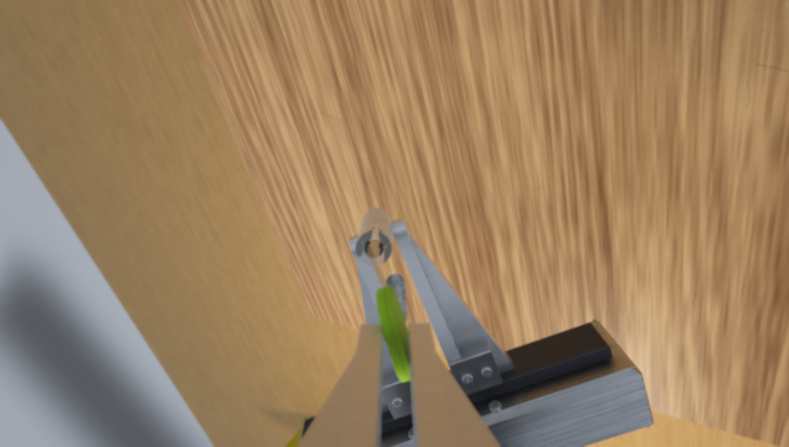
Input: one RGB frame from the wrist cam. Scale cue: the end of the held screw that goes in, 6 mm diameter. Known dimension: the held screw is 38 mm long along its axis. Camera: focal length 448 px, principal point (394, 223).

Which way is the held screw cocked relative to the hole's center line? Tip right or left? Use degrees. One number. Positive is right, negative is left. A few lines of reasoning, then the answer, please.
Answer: Tip at (395, 282)
30 mm back along its center line: (396, 333)
If it were straight, that would be at (396, 327)
The difference has a component of 0.5 px right
At about 4.08 px/mm, that's 0.5 / 4.08 = 0.1 mm
Its back end leans asin(0.1 / 30) = 0° that way
Answer: 0

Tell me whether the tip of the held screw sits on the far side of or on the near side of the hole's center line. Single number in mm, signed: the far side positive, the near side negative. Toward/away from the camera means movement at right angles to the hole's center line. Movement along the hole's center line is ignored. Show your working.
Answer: Tip at (395, 282), hole at (373, 248)
Gap along the axis ≈ 5.0 mm
Pushed straight in, it lands at (395, 276)
Its miss has a component of 26.5 px to the far side
Scale that way ≈ 2.99 px/mm
Offset = 26.5 / 2.99 = 8.9 mm
Answer: +8.9

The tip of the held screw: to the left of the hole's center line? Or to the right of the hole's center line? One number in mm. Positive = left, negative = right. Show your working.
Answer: Tip at (395, 282), hole at (373, 248)
Gap along the axis ≈ 5.0 mm
Pushed straight in, it lands at (395, 276)
Its miss has a component of 22.9 px right
Scale that way ≈ 3.15 px/mm
Offset = 22.9 / 3.15 = 7.3 mm
Answer: -7.3

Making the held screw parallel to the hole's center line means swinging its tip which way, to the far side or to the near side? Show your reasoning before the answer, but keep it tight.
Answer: If it were straight, the held screw would be seen about 22° from end-on
It's seen about 25° from end-on
Its back end leans 25 - 22 = 3° to the far side, so its tip points to the near side
Answer: far side
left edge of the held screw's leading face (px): (386, 281)
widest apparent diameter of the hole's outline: 20 px
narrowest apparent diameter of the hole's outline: 19 px
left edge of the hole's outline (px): (363, 248)
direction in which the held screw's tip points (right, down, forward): [-0.01, -0.30, 0.95]
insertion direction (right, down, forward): [-0.01, -0.25, 0.97]
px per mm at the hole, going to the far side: 3.0
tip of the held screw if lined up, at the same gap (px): (373, 253)
